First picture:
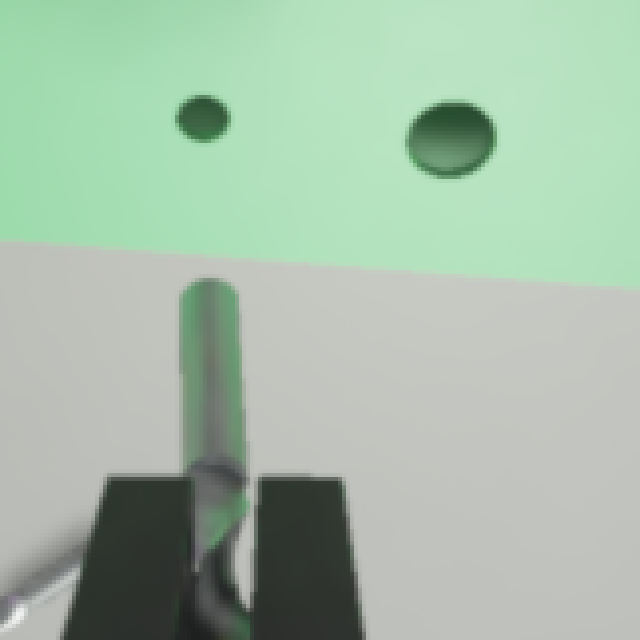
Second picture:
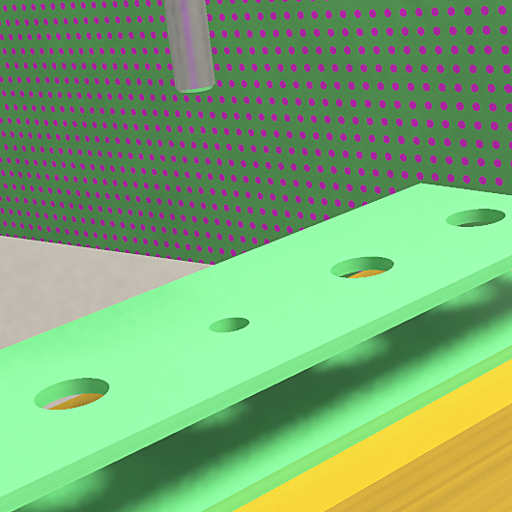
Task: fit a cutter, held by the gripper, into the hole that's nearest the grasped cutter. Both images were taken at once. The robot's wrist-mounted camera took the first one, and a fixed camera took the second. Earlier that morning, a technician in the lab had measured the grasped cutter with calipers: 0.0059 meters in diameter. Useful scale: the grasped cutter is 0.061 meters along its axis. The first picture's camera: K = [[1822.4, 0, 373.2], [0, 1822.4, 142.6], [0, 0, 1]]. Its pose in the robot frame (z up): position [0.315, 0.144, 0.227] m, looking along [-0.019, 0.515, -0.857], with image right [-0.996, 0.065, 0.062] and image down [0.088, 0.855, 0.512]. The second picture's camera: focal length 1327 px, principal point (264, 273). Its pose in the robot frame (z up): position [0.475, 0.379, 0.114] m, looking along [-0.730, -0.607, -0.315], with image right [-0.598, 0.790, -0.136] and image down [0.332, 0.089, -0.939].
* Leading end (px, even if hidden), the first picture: (208, 299)
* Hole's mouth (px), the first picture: (203, 119)
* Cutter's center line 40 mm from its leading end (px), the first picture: (219, 588)
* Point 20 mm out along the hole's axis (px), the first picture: (199, 212)
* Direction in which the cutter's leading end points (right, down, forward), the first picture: [-0.10, -0.51, 0.85]
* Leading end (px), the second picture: (195, 89)
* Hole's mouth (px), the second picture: (229, 324)
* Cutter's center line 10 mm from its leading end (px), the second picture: (187, 21)
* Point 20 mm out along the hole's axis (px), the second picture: (210, 201)
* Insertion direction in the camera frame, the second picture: [0.14, 0.94, 0.32]
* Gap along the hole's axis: 36.8 mm
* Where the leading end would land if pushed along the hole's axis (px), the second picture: (231, 321)
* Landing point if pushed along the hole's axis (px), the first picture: (213, 114)
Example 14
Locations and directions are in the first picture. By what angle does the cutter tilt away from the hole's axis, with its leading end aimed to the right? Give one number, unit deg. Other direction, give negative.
-2
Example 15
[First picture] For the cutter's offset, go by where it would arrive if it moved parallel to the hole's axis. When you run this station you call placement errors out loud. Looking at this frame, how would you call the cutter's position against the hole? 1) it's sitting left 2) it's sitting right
2
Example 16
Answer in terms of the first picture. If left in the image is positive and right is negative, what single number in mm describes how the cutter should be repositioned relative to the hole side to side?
+1.2 mm
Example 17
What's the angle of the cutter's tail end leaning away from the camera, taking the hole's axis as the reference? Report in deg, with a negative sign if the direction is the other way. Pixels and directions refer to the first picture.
0
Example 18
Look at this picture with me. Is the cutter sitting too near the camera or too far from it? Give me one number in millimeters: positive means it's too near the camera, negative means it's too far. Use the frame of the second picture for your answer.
-1.3 mm
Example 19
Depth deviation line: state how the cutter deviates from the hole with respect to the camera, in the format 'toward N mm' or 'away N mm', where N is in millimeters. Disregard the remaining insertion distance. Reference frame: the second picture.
away 1.3 mm
